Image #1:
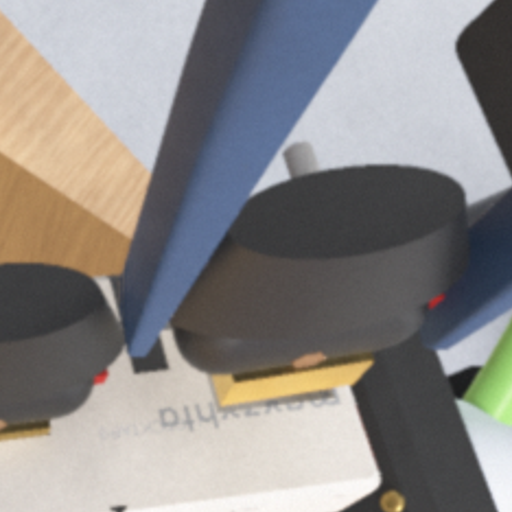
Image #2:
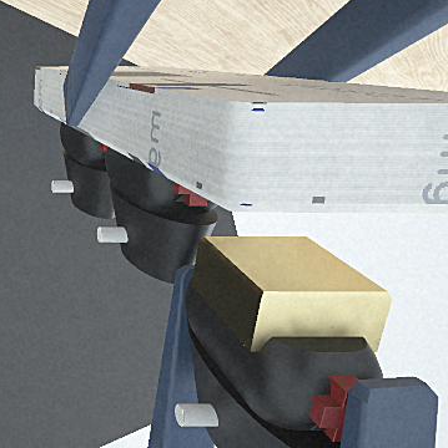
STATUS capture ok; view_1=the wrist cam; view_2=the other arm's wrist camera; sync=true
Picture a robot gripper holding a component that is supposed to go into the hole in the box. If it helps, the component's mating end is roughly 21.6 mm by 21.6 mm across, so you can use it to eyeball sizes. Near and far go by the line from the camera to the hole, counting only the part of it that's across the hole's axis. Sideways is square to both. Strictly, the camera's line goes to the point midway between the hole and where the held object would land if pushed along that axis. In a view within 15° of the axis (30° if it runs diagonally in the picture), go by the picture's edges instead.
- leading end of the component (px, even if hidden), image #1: (266, 338)
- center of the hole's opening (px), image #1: (259, 350)
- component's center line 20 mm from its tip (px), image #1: (299, 285)
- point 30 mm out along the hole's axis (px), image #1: (329, 271)
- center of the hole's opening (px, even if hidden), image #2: (296, 189)
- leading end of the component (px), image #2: (287, 261)
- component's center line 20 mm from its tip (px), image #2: (266, 354)
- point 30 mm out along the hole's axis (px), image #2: (275, 354)
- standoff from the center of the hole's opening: 14.8 mm
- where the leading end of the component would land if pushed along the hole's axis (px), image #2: (297, 181)
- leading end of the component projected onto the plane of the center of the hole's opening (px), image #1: (235, 373)
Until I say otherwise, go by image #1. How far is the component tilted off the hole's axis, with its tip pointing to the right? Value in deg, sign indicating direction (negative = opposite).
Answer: 4
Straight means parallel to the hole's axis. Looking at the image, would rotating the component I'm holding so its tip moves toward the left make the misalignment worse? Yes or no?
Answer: No
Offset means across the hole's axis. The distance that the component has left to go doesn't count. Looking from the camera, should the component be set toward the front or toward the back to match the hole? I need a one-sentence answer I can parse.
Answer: It should be set toward the back.
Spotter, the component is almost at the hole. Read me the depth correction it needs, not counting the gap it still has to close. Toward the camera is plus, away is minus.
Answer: -6.8 mm
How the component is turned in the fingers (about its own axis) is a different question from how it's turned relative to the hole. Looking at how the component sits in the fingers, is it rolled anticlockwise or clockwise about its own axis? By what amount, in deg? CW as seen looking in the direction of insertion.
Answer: 6° anticlockwise
